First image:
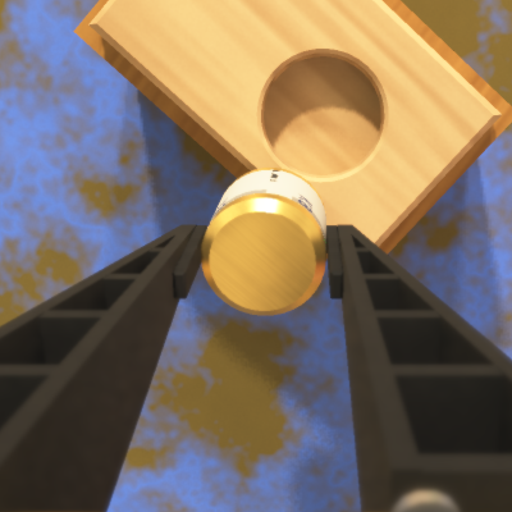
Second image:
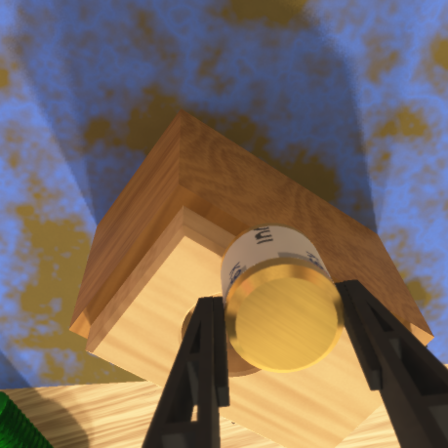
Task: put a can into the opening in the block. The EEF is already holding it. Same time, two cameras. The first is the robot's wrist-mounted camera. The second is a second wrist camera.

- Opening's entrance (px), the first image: [322, 116]
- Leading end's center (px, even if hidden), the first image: [272, 218]
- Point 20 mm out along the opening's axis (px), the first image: [323, 115]
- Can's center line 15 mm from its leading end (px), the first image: [267, 239]
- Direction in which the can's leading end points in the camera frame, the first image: [0.03, -0.34, 0.94]
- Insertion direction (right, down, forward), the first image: [0.01, -0.15, 0.99]
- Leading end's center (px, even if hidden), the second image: [269, 266]
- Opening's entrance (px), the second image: [233, 335]
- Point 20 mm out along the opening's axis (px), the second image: [238, 391]
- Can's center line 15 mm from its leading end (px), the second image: [277, 293]
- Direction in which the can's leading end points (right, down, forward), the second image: [-0.02, -0.23, 0.97]
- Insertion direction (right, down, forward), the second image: [-0.03, -0.41, 0.91]
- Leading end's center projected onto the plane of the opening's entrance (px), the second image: [267, 259]
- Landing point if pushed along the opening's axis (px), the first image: [273, 216]
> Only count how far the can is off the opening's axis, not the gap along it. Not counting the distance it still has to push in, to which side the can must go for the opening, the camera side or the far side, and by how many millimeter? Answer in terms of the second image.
To the far side, 23.3 mm.
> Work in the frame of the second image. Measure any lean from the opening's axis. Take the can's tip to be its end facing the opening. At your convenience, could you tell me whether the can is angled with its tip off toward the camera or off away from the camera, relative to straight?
Away
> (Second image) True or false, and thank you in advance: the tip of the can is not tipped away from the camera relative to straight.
False
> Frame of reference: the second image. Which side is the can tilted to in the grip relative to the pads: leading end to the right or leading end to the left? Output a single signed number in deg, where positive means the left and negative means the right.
2
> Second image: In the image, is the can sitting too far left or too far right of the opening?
Right
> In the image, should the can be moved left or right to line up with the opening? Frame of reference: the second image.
Left
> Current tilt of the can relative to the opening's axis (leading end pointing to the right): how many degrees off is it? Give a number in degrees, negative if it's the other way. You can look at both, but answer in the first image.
1
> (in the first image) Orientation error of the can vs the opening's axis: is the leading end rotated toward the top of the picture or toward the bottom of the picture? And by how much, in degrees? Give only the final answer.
11 deg up
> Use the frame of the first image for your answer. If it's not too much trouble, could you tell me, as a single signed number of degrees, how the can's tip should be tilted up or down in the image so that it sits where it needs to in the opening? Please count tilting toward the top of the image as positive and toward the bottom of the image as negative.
-11°
